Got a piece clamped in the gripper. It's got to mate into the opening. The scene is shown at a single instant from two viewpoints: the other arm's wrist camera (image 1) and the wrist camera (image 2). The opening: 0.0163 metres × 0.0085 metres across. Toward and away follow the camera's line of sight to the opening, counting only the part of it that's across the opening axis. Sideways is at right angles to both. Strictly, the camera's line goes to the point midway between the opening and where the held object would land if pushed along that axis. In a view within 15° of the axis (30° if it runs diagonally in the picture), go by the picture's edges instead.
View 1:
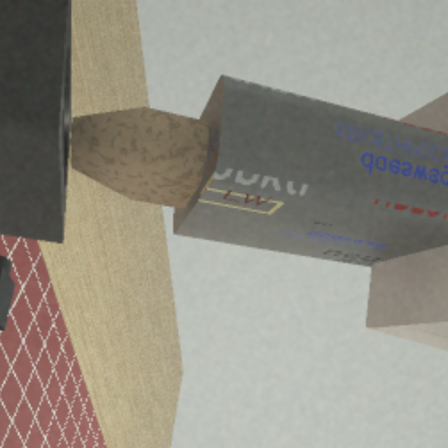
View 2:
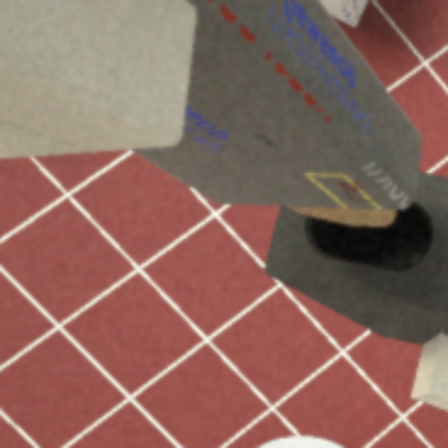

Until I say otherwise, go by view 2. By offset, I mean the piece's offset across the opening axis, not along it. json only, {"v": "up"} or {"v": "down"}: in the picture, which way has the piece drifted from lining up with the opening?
{"v": "up"}

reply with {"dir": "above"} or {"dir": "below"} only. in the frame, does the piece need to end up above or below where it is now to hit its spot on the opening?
{"dir": "below"}

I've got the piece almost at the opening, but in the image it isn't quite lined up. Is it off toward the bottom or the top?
top

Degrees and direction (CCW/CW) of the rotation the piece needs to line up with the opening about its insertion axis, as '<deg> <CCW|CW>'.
8.5 CW

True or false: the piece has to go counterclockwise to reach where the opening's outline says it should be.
False.

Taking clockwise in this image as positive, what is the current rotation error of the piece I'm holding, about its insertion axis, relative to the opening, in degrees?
-8.5°
